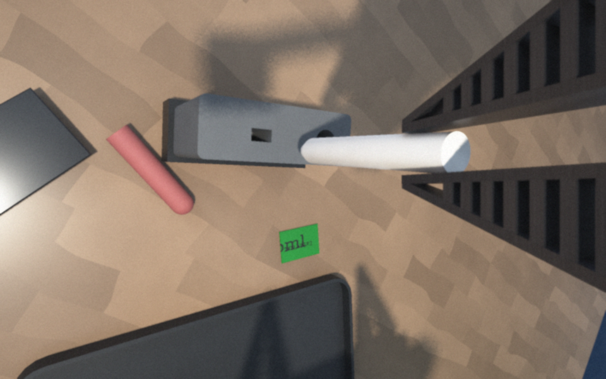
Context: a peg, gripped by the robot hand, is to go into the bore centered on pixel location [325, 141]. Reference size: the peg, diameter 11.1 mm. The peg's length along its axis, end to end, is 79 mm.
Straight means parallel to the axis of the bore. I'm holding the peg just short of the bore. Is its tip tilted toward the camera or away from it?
Away from the camera.

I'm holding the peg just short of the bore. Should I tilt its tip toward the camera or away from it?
Toward the camera.

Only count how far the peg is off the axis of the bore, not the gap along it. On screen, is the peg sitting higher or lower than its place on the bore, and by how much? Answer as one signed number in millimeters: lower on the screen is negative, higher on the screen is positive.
-4.3 mm

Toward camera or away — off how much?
17.4 mm toward the camera.
